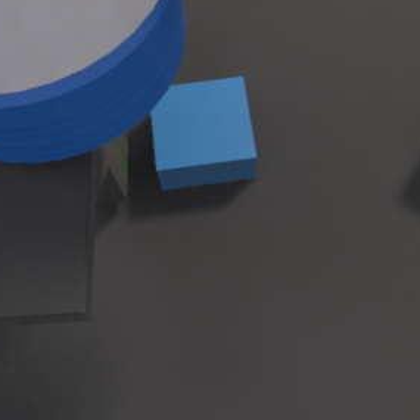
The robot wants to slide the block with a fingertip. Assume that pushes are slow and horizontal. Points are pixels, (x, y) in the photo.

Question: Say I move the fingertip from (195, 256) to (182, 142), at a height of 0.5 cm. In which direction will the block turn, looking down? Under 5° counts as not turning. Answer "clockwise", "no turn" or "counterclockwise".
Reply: clockwise

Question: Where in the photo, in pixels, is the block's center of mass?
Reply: (202, 133)

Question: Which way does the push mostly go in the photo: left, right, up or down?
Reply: up
